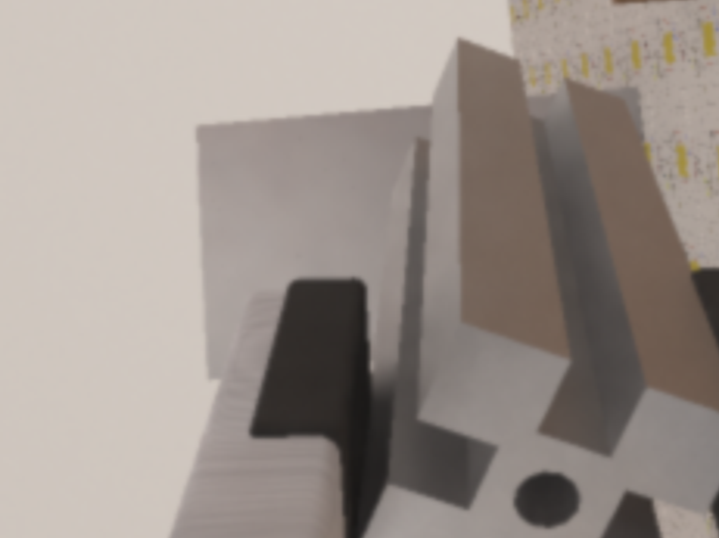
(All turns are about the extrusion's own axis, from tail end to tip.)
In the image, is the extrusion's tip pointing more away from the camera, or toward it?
Away

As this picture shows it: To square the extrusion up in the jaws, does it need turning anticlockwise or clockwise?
Anticlockwise

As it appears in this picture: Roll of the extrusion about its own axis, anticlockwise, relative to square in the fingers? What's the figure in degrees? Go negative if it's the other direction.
-23

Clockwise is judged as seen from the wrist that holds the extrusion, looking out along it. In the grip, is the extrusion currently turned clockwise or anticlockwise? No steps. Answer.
Clockwise
